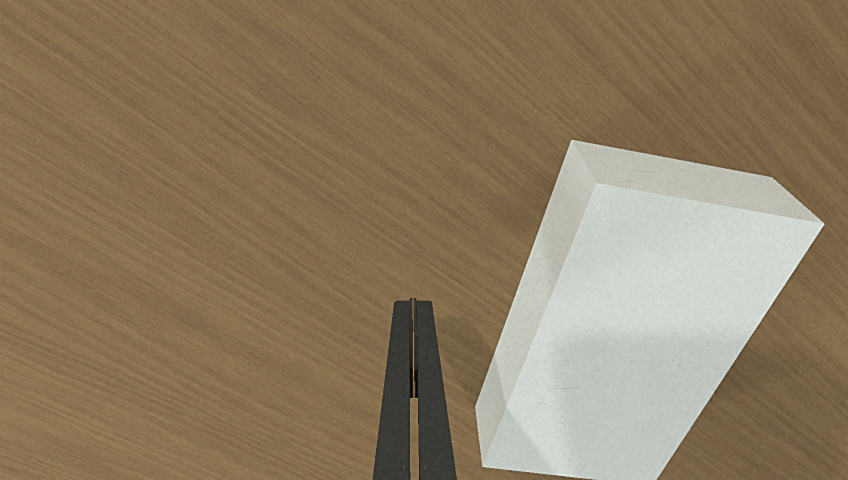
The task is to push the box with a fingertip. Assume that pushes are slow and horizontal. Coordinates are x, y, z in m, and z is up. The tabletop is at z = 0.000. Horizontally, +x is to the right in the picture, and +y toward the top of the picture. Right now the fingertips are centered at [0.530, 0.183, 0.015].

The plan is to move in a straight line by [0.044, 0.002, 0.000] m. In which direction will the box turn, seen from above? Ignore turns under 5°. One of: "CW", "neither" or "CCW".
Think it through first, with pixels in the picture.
The push goes from [413, 312] to [607, 303].
In the picture, it goes mostly right.
The center of mass is at [616, 332]. Projected to the push's height, it's at [622, 347].
The push's line passes above the center of mass.
Pushing right, above the center of mass, turns it clockwise.
Answer: CW

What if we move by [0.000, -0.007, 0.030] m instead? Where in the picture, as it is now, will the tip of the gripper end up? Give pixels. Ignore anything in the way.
[414, 443]

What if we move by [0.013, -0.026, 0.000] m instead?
[467, 392]

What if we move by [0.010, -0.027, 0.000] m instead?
[453, 396]

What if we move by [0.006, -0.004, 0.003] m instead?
[440, 335]

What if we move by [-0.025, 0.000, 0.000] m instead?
[301, 313]

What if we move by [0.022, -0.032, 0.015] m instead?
[509, 457]
